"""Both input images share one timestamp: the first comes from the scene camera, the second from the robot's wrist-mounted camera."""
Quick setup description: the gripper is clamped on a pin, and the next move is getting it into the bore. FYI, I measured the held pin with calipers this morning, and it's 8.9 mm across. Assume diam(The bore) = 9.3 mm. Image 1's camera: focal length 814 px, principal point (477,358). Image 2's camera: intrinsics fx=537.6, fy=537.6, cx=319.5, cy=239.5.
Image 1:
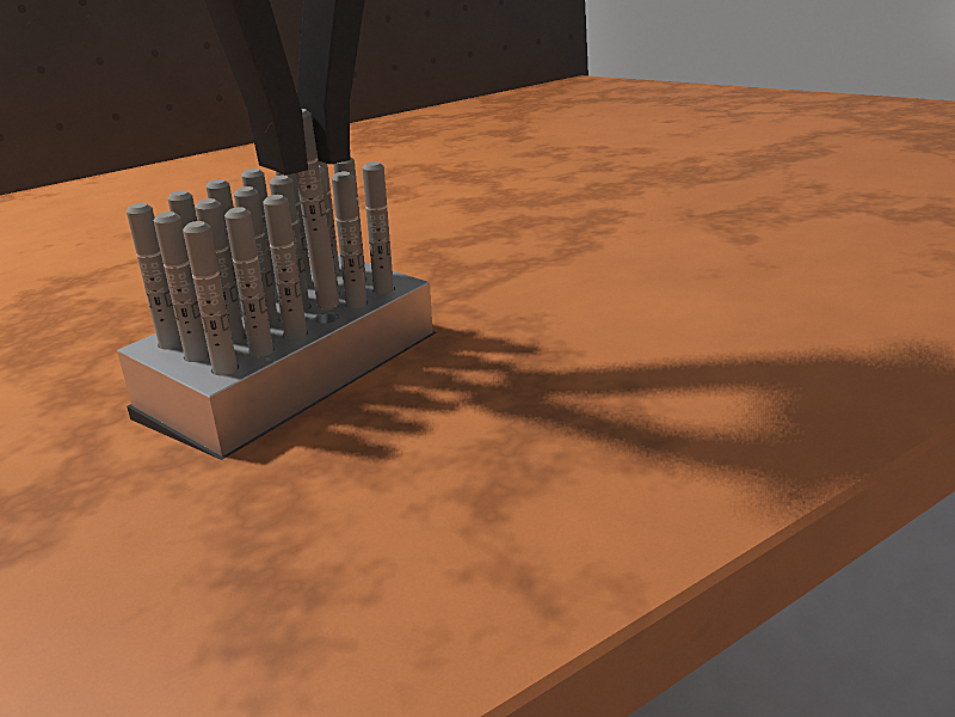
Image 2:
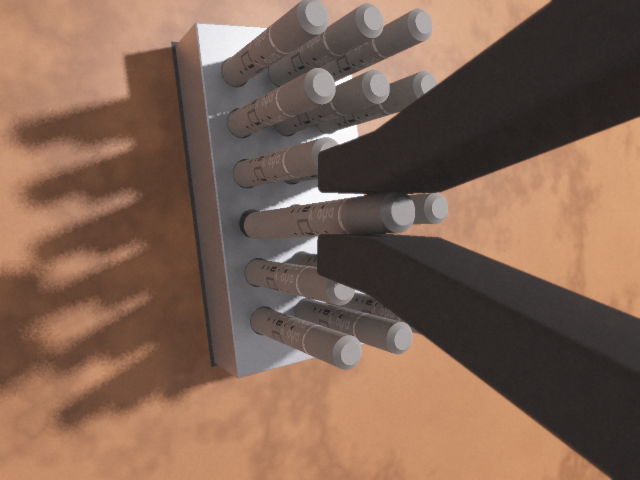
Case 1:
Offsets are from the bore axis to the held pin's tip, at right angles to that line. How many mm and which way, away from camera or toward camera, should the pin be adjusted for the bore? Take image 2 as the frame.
1.2 mm away from the camera.
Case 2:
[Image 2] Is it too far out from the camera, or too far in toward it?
Too far in toward the camera, 1.2 mm.
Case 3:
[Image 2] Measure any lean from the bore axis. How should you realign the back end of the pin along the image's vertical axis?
Tilt it down
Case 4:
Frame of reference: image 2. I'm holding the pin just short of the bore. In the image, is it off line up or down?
down
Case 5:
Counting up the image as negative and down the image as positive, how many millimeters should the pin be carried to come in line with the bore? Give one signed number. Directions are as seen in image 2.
-0.8 mm
